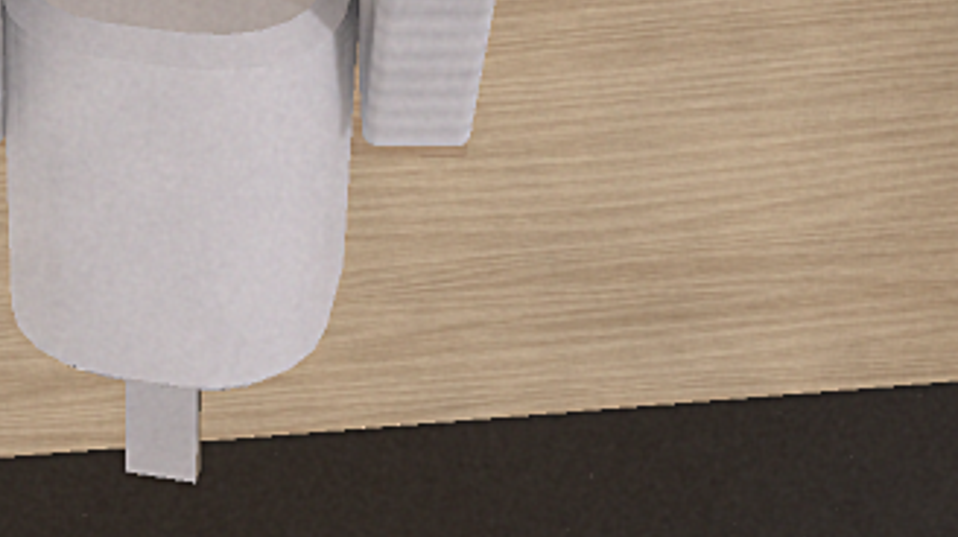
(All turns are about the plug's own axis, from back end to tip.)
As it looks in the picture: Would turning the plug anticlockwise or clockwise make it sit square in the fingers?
anticlockwise

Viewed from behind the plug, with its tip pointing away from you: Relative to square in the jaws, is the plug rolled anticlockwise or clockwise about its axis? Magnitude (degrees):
clockwise, 13 degrees

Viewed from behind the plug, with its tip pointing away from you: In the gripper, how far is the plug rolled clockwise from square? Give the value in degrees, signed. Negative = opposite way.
13
